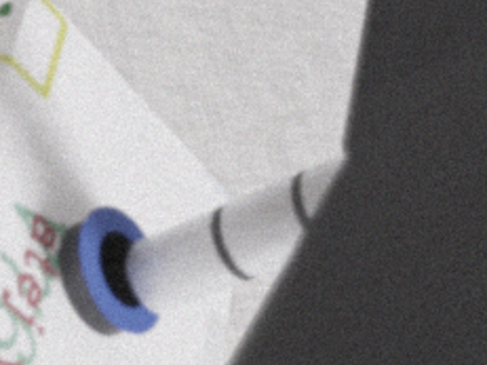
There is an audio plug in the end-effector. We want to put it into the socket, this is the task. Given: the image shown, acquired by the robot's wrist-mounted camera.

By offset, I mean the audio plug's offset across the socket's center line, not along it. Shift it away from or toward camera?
Toward
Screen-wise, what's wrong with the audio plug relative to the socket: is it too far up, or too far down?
It's too far down on the screen.
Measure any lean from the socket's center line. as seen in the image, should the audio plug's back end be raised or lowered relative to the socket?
it should be lowered.
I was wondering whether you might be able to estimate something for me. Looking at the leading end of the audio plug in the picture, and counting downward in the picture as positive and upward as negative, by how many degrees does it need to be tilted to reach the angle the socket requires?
-3°
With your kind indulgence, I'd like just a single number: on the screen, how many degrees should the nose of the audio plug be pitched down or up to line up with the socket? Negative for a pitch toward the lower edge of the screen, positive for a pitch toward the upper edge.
+3°
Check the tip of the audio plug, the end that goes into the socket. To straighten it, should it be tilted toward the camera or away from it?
Toward the camera
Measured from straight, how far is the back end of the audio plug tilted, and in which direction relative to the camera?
2°, toward the camera
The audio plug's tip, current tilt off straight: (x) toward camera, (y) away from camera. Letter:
y
